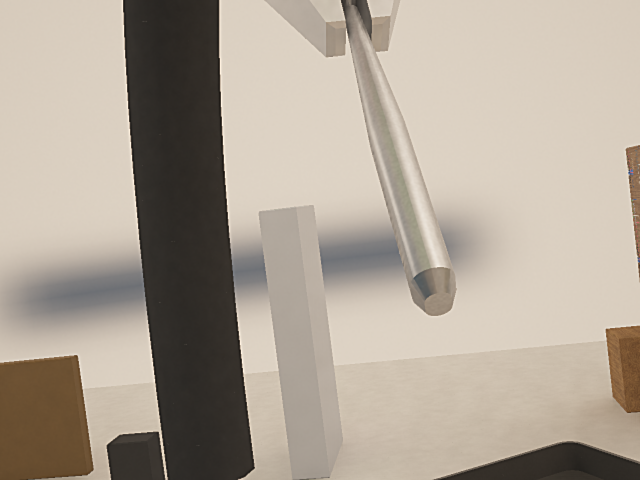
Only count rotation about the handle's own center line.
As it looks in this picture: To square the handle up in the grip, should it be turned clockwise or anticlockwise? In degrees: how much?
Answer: 10° clockwise
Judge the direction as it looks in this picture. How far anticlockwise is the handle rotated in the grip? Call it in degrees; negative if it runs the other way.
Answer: 10
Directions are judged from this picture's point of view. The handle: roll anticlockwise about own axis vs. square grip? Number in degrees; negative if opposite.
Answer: 10
